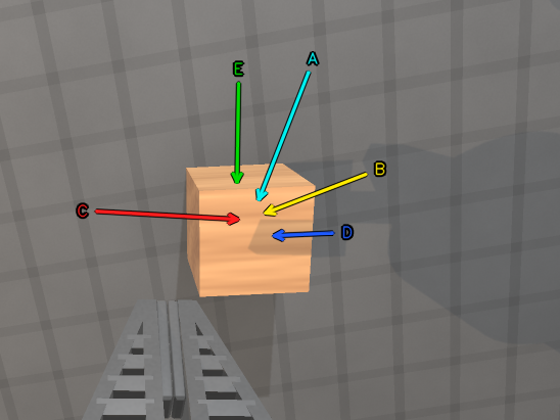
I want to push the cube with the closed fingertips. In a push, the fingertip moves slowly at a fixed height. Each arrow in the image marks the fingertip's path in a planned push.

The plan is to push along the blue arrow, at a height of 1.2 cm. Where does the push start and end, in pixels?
From [332, 233] to [274, 235]

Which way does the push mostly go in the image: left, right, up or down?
left

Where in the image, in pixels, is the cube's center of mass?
[243, 226]

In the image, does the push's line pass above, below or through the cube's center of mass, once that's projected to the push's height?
Below it

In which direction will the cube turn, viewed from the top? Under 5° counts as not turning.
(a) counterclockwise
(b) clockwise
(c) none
b
